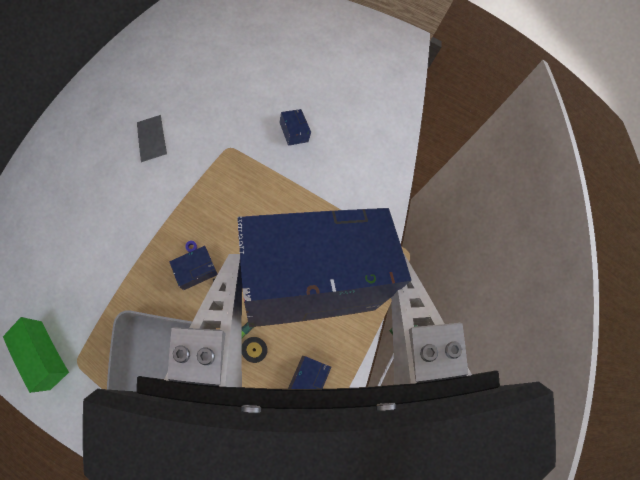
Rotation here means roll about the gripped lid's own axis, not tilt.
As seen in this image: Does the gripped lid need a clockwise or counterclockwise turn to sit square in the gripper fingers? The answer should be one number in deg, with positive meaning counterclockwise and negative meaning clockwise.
10
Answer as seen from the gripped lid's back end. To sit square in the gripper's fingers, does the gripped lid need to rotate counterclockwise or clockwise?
Counterclockwise
